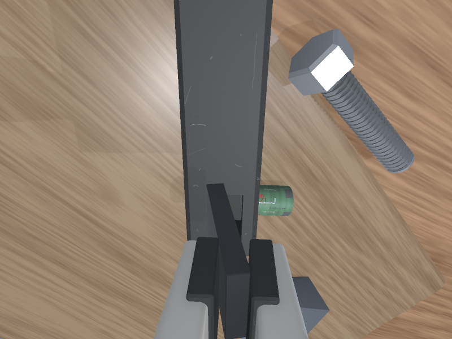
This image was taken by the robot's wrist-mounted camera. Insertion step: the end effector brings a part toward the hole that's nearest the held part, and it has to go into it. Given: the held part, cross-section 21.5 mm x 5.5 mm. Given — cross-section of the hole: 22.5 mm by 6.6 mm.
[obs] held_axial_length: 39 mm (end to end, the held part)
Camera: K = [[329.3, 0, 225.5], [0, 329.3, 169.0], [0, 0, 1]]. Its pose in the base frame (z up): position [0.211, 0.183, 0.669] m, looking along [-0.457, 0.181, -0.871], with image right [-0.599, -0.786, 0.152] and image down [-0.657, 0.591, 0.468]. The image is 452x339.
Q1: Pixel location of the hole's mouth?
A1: (233, 220)
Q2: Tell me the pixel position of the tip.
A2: (214, 211)
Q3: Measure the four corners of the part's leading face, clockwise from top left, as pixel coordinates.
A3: (206, 184), (223, 182), (222, 236), (207, 237)
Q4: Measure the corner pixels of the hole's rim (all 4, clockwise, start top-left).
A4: (224, 194), (243, 195), (241, 245), (224, 244)
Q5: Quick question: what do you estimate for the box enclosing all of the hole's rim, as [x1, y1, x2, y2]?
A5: [224, 194, 243, 245]
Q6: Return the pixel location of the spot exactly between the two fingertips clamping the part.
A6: (233, 278)
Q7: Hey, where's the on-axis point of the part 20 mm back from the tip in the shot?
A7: (224, 251)
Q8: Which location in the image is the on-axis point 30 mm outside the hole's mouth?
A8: (230, 284)
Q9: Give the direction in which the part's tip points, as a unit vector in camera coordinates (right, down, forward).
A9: [-0.16, -0.46, 0.88]
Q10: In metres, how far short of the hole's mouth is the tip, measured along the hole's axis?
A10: 0.0071 m
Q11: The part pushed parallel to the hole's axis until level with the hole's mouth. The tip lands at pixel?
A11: (216, 199)
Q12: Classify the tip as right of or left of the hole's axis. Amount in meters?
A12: 0.0066 m left
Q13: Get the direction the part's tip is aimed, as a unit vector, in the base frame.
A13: [0.00, 0.01, -1.00]
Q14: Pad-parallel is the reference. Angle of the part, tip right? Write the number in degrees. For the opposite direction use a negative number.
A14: -12
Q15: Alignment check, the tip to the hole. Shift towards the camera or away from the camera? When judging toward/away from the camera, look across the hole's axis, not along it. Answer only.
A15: away
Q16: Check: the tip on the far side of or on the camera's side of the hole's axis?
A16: camera's side
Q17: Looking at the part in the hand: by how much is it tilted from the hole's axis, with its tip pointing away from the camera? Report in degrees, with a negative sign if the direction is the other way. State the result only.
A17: 1
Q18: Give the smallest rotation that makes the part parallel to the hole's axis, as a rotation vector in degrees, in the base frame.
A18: [-10, 7, 0]
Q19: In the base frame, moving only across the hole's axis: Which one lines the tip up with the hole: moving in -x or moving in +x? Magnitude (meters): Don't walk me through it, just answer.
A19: 0.0109 m -x
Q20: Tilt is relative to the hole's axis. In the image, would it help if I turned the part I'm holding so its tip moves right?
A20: Yes
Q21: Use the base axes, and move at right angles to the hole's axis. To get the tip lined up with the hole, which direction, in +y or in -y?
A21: +y
